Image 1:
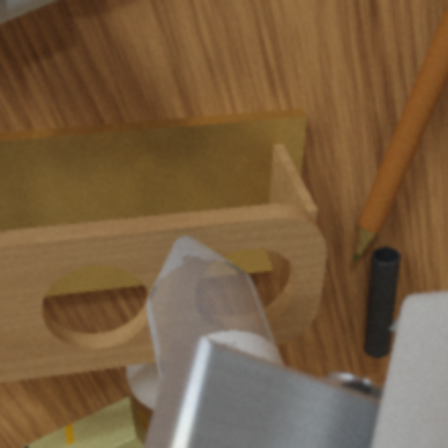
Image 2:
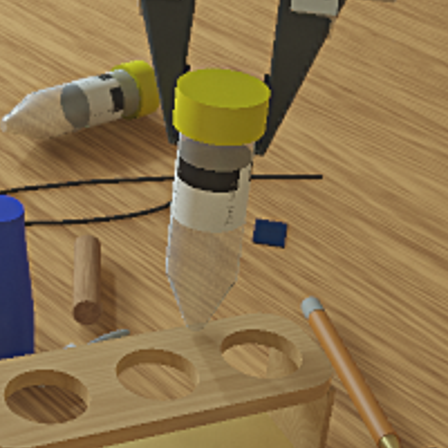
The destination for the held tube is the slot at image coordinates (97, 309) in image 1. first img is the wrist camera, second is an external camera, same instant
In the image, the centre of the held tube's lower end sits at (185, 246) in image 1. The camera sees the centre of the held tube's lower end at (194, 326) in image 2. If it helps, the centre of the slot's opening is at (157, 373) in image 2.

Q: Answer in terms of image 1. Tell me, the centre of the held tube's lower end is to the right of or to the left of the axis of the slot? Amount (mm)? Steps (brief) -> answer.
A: Tip at (185, 246), slot at (97, 309)
Gap along the axis ≈ 2.6 mm
Pushed straight in, it lands at (184, 241)
Its miss has a component of 98.9 px right
Scale that way ≈ 3.55 px/mm
Offset = 98.9 / 3.55 = 27.9 mm
Final answer: 27.9 mm right
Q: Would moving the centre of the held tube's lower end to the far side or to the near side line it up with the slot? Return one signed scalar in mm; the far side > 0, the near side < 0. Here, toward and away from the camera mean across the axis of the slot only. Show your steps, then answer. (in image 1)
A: Image 1: tip at (185, 246), slot at (97, 309)
Image 2: tip at (194, 326), slot at (157, 373)
Let g be the gap along the axis, d the offset away from image 1's camera, and s the offset to the right in image 1
s ≈ 27.9 mm
In image 1 it looks -13.8 mm out along the axis: 0.64 g + 0.76 d - 0.07 s = -13.8
In image 2 it looks 20.3 mm out along the axis: 0.8 g - 0.48 d + 0.35 s = 20.3
Solving: g = 2.5 mm, d = -17.7 mm
Final answer: 17.7
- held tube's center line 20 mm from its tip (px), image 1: (198, 292)
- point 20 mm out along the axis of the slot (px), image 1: (104, 356)
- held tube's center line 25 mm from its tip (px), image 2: (201, 272)
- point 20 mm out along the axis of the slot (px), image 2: (162, 329)
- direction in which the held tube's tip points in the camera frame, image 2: [-0.06, 0.90, 0.44]
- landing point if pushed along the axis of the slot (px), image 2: (194, 331)
